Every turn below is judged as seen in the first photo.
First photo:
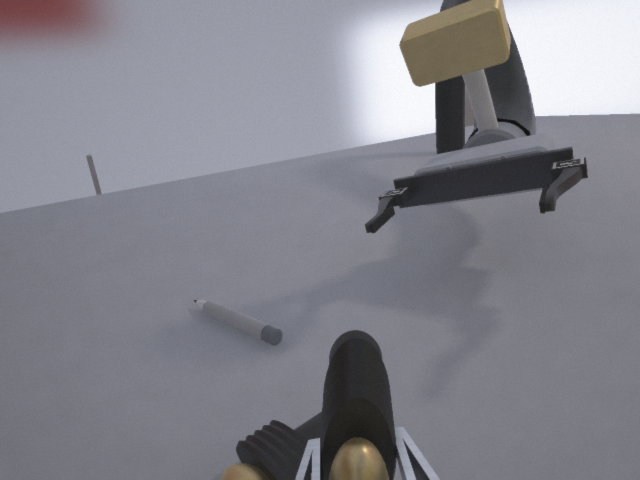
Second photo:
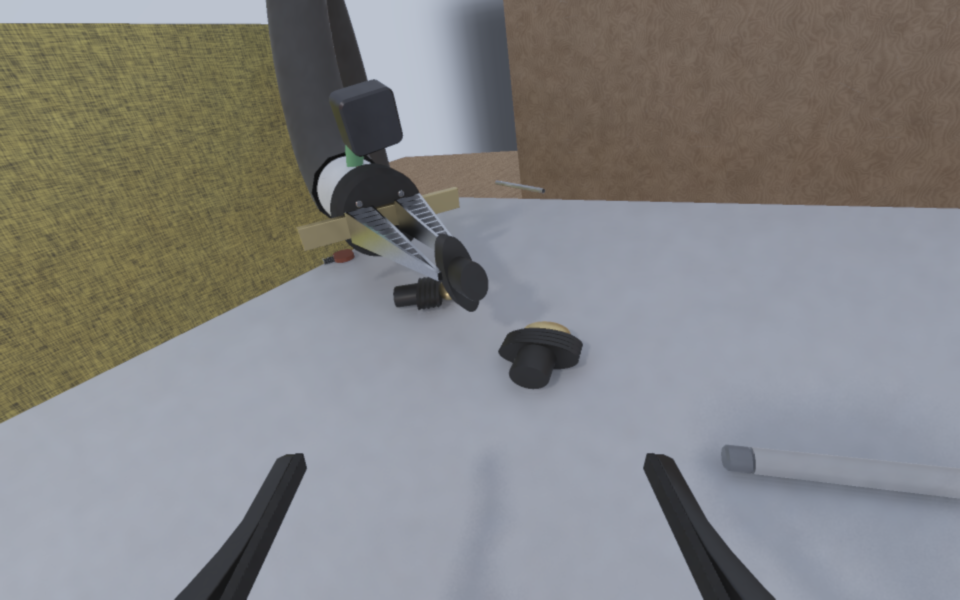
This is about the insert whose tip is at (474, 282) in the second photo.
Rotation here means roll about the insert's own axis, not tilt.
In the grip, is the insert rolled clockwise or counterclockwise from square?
clockwise
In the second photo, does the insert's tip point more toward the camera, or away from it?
toward
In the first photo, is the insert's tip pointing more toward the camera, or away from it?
away
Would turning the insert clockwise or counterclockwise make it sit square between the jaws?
counterclockwise
